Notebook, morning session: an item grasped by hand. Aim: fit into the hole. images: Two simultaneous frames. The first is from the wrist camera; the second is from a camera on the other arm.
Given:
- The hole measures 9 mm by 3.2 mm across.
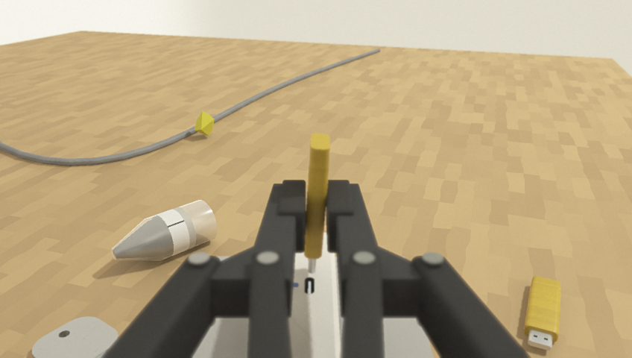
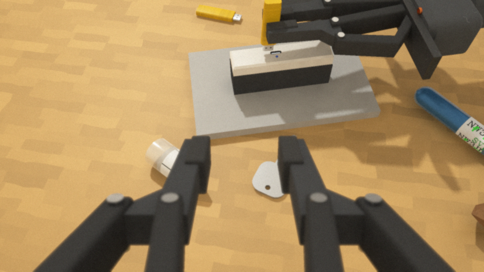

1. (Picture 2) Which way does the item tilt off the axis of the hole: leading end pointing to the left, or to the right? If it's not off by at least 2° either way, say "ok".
Left
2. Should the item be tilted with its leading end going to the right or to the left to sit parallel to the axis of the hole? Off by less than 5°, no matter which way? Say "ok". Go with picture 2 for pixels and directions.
ok
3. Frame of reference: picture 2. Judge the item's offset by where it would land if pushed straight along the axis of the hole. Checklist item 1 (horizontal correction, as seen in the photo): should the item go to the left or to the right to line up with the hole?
Right
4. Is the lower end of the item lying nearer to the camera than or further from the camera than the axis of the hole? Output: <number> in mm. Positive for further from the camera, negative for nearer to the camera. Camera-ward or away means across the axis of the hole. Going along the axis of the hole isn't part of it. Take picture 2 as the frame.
-0.8
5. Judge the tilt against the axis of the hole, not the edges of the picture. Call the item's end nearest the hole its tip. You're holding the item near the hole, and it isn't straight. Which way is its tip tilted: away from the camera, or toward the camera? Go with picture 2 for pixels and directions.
toward
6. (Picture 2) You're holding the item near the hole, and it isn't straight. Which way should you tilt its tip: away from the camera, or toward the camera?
away
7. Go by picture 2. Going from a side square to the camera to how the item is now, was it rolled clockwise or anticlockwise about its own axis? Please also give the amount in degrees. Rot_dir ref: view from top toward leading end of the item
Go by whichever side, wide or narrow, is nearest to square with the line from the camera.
Can't tell exactly from this view: probably between 6° anticlockwise and 36° anticlockwise. I'd look again from closer, or from another side.
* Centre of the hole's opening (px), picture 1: (309, 285)
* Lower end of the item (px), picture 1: (311, 266)
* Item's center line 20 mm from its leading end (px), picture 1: (315, 213)
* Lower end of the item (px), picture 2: (267, 50)
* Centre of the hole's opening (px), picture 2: (275, 52)
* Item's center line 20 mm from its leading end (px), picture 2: (270, 29)
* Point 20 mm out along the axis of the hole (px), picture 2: (277, 33)
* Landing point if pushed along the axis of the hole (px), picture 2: (267, 52)
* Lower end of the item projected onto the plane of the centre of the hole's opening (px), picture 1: (311, 274)
